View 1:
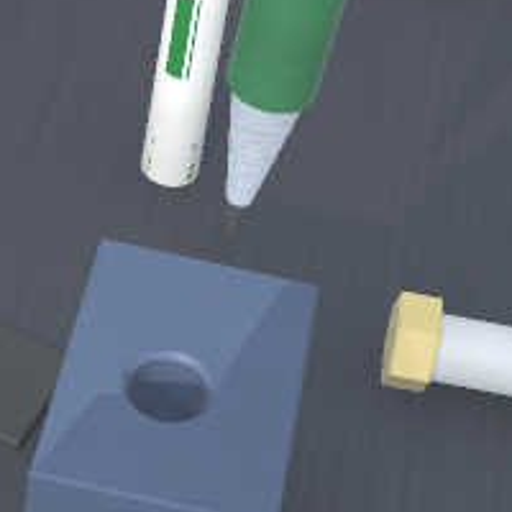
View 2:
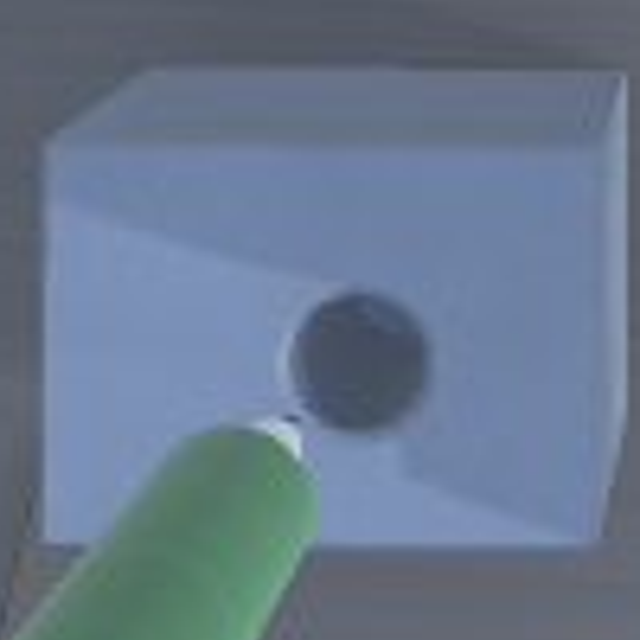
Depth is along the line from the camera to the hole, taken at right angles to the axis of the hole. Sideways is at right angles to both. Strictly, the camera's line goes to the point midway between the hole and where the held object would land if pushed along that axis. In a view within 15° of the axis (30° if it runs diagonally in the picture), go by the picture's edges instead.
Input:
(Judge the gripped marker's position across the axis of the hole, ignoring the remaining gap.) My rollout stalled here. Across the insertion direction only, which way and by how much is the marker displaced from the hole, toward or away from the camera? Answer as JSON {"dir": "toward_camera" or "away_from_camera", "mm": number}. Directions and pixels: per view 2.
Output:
{"dir": "toward_camera", "mm": 4}
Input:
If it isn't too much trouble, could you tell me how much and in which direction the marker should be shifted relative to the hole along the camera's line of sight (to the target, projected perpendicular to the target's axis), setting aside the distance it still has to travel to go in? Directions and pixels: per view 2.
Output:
4 mm away from the camera
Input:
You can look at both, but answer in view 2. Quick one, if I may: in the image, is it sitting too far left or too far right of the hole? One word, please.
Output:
left
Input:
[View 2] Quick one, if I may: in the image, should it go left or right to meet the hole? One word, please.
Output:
right
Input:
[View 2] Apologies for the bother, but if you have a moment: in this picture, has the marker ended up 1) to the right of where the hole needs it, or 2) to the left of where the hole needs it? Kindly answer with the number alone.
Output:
2
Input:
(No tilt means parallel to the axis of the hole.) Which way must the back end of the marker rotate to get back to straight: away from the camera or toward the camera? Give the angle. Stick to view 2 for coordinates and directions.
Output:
Away from the camera, 3°
